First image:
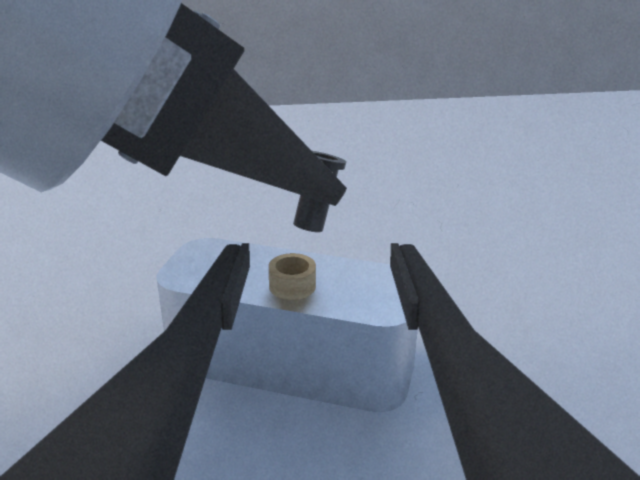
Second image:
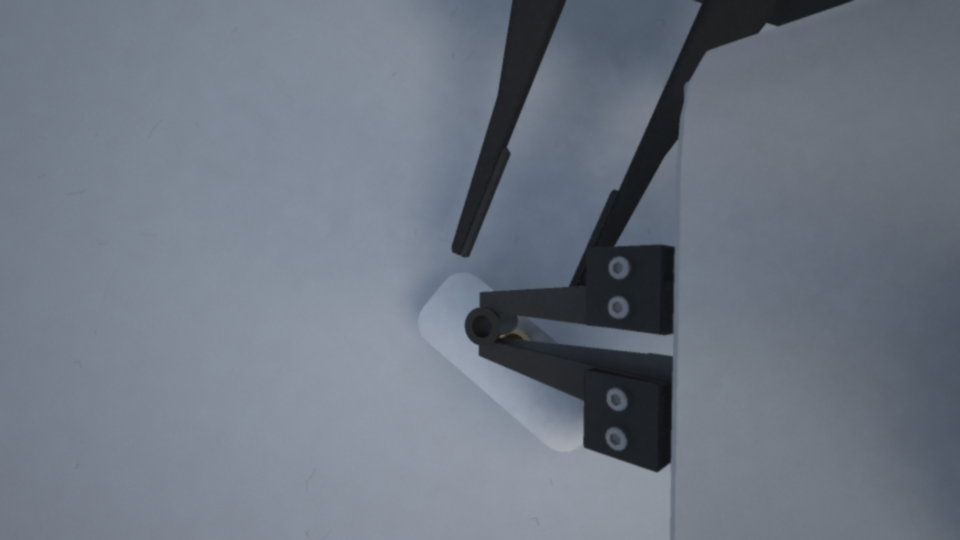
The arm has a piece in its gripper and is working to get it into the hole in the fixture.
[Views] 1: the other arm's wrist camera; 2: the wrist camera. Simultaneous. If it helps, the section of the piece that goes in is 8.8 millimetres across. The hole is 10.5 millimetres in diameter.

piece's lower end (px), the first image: (308, 226)
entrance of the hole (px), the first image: (292, 265)
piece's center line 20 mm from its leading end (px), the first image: (325, 158)
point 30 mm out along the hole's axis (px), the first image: (290, 176)
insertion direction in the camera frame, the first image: [-0.01, 0.86, 0.52]
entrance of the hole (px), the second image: (511, 346)
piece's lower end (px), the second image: (506, 320)
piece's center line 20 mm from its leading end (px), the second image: (482, 326)
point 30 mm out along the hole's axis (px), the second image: (508, 349)
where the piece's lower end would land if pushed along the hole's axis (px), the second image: (508, 322)
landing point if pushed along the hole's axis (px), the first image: (308, 280)
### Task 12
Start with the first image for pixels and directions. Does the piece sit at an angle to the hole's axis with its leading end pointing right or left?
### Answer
left
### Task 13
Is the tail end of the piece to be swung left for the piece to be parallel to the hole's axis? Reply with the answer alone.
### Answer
yes
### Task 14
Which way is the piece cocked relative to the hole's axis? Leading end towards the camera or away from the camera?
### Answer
towards
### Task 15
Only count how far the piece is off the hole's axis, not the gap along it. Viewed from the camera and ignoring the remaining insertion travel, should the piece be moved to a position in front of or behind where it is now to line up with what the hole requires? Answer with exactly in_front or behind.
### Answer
behind
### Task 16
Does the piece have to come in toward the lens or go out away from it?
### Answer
out
